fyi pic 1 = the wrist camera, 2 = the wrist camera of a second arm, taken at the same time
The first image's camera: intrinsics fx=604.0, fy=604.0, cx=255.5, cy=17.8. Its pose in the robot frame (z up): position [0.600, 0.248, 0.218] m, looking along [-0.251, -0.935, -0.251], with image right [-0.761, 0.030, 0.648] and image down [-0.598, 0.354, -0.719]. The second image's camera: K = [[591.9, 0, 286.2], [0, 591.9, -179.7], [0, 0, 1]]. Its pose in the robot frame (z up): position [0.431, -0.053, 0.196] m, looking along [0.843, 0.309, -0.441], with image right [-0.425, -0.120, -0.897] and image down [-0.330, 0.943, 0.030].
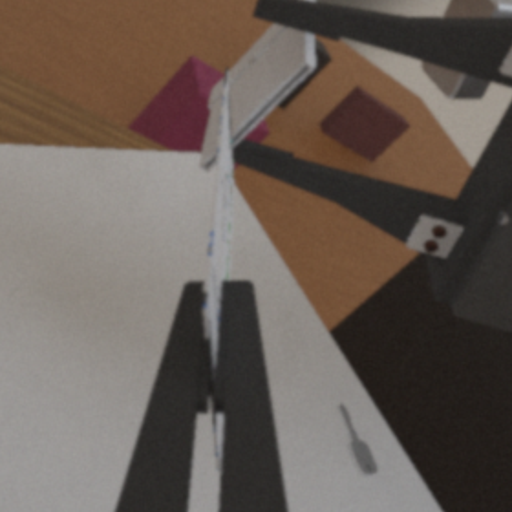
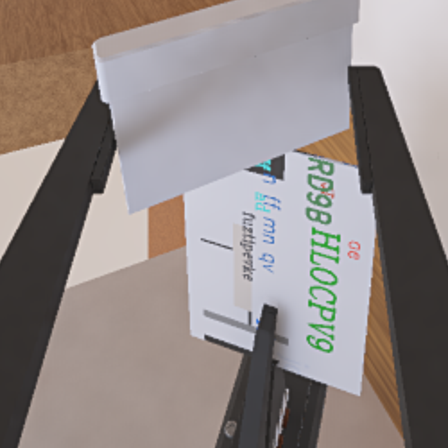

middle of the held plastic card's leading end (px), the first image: (230, 136)
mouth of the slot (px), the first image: (253, 120)
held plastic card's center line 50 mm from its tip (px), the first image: (222, 256)
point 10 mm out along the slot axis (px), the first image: (251, 139)
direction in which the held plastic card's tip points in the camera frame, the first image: [0.00, -0.44, 0.90]
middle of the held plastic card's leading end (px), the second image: (276, 145)
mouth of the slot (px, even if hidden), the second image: (244, 162)
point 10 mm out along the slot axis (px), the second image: (245, 190)
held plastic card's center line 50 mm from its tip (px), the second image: (274, 280)
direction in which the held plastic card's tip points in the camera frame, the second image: [0.02, -0.95, -0.32]
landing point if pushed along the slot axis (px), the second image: (276, 141)
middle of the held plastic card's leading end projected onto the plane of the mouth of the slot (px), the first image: (230, 133)

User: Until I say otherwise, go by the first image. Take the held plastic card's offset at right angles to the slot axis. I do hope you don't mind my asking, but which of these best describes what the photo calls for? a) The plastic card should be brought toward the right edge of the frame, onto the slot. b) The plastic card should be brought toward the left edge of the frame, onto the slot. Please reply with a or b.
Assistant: a

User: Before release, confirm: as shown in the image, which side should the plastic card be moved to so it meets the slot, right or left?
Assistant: Right

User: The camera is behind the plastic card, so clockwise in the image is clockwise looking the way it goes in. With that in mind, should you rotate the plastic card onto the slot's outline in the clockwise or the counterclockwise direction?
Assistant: Rotate it in the clockwise direction.

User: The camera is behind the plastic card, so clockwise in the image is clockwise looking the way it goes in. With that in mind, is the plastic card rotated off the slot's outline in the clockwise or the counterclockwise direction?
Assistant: It's rotated off in the counterclockwise direction.

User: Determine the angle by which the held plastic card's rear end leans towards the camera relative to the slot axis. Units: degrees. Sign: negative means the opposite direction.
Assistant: 1

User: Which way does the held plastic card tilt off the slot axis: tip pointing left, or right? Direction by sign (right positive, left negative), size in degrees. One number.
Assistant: -3

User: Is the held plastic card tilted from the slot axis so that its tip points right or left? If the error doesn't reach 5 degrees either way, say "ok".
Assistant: ok

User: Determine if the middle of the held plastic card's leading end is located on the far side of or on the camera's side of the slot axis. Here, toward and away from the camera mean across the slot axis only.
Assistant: far side

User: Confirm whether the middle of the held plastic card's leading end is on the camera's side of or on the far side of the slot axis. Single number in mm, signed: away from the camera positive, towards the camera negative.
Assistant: 6.9

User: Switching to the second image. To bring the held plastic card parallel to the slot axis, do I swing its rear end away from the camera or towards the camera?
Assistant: away

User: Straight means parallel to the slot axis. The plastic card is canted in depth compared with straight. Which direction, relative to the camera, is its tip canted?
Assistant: Away from the camera

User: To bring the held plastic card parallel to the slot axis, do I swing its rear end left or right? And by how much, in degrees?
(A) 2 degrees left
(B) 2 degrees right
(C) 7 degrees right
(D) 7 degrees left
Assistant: B
